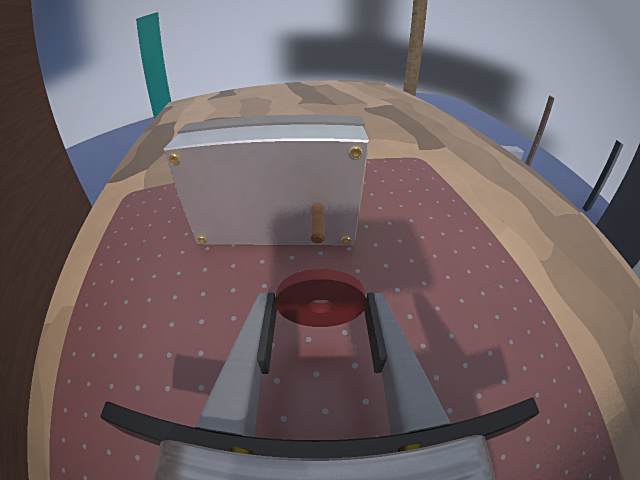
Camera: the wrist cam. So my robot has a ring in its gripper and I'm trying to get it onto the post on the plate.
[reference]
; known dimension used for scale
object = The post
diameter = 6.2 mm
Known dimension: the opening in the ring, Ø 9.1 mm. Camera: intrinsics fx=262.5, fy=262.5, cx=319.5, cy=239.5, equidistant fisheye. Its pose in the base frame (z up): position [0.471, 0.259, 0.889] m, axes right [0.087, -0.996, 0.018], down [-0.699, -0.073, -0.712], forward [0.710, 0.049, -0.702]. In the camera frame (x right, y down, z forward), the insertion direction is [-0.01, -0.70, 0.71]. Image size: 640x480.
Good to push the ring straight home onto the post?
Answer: Yes. It's lined up and straight, so guide it straight on.
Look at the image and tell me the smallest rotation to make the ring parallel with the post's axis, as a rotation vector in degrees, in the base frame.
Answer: [0, 0, 0]
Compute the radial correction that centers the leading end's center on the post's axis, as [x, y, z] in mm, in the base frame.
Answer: [-0.1, 0.9, -0.5]
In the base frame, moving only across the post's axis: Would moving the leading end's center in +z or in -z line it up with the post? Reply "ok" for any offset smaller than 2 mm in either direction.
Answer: ok
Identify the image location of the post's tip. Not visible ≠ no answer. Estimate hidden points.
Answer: [317, 240]
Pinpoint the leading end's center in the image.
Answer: [320, 296]
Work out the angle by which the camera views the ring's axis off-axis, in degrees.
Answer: 56°
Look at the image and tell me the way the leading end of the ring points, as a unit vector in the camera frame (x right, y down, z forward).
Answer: [-0.01, -0.70, 0.72]
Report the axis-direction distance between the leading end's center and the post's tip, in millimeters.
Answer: 29 mm
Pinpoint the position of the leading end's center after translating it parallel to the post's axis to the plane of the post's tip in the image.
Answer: [320, 239]
